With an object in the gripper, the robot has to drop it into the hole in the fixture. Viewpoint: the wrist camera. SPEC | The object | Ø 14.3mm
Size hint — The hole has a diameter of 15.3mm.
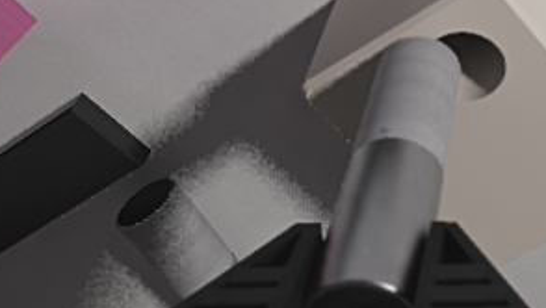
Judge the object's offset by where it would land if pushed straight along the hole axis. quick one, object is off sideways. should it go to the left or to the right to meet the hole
to the right
